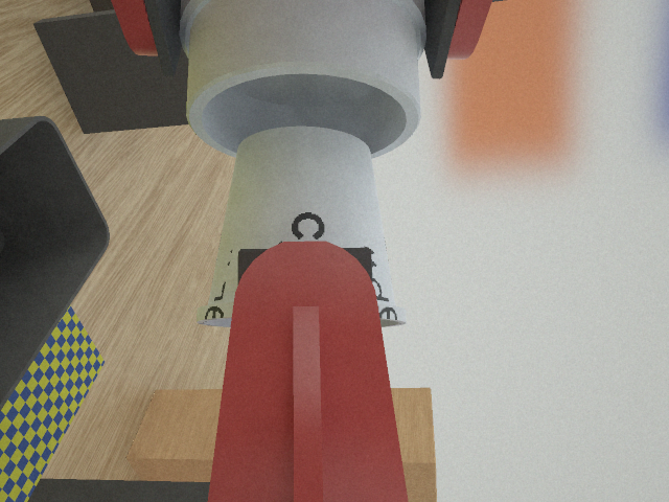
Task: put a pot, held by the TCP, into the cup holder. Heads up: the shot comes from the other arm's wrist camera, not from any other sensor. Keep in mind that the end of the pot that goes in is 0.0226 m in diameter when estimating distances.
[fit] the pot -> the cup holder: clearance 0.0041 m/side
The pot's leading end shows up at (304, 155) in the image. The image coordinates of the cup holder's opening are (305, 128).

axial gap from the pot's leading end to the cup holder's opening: 0 mm
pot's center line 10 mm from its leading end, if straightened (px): (304, 211)

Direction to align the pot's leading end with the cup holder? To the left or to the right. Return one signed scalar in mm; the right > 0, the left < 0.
0

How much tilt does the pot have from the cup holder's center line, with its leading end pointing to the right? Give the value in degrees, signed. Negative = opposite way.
1
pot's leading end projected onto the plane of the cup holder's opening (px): (304, 153)
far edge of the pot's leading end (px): (304, 177)
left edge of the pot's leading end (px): (238, 153)

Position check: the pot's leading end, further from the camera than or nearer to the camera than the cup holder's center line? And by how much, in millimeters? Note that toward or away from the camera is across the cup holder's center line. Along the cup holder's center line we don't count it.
further, 10 mm
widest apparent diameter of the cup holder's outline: 204 px
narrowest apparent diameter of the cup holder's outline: 90 px
